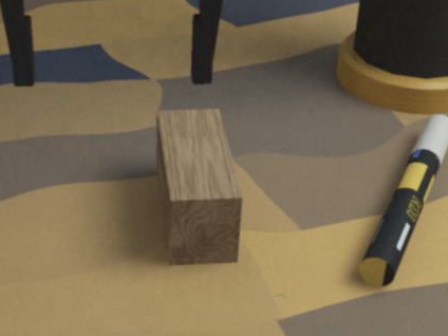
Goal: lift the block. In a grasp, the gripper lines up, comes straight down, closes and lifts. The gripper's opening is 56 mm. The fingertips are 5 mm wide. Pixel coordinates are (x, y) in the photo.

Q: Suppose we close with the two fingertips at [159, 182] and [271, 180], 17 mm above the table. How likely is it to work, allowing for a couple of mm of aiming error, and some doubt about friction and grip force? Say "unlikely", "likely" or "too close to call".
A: too close to call
